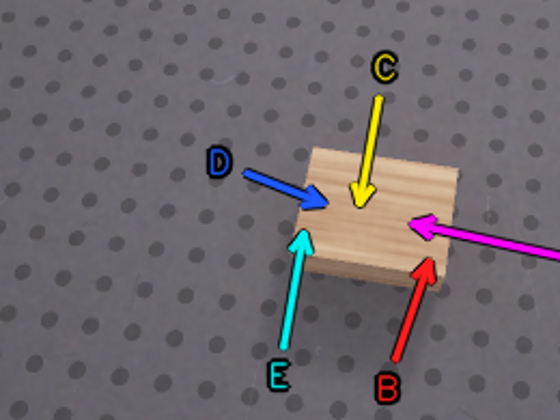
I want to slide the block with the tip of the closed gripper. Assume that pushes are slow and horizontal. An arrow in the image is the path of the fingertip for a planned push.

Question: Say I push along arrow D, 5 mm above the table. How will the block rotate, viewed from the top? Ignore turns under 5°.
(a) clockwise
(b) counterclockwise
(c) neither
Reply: c
